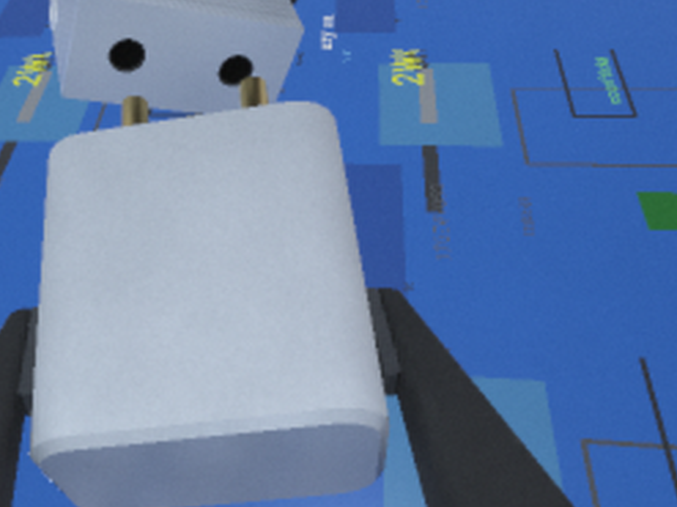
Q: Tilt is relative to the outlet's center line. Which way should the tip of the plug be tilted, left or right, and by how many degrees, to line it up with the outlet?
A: Left, 10 degrees
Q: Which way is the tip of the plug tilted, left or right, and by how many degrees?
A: Right, 10 degrees
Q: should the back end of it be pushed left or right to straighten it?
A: right
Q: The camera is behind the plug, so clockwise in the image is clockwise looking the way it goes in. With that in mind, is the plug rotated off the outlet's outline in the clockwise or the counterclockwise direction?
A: It's rotated off in the counterclockwise direction.
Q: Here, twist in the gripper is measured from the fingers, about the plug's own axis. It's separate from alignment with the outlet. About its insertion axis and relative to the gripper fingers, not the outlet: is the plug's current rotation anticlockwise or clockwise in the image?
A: anticlockwise
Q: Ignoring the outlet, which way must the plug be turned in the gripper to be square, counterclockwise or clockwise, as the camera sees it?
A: It must be turned clockwise in the gripper.
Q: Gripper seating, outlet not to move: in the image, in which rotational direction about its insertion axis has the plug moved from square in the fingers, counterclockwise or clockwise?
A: Counterclockwise
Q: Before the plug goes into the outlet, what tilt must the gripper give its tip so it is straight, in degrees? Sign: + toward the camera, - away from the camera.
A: -6°
